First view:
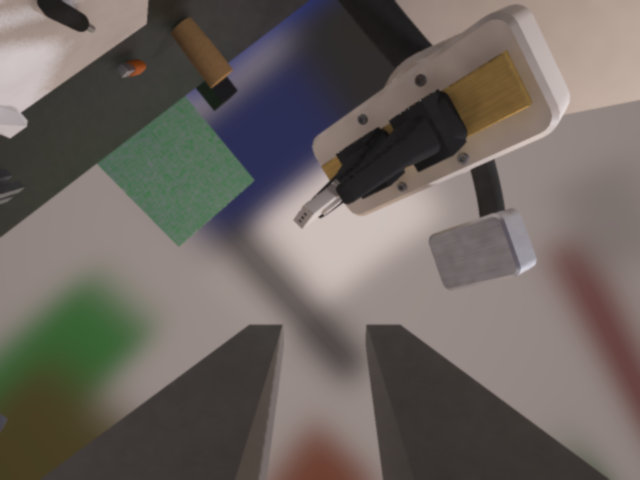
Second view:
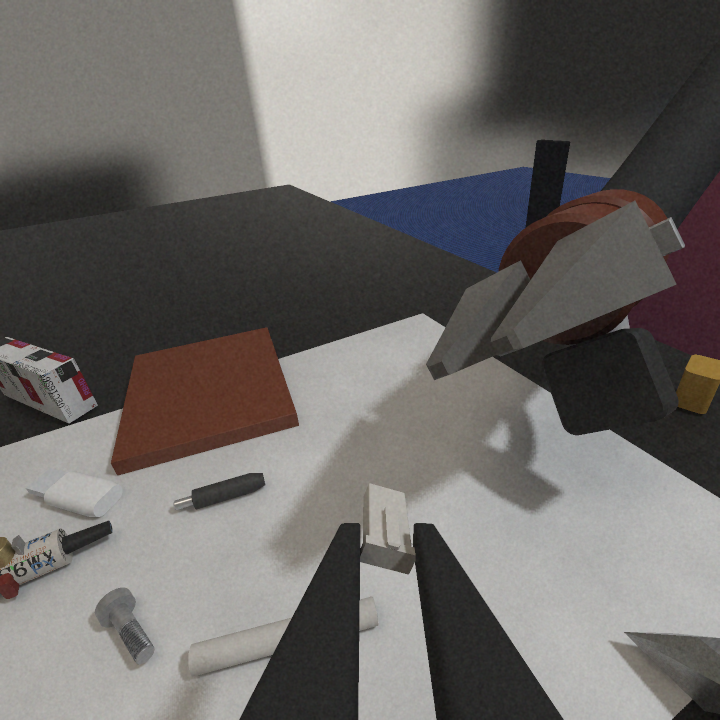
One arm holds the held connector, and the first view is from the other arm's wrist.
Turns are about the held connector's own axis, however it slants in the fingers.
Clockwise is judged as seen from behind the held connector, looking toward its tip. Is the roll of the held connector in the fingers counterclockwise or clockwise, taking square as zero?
clockwise

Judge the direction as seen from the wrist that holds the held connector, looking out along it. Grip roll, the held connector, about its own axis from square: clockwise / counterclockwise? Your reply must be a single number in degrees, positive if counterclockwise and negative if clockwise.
-18
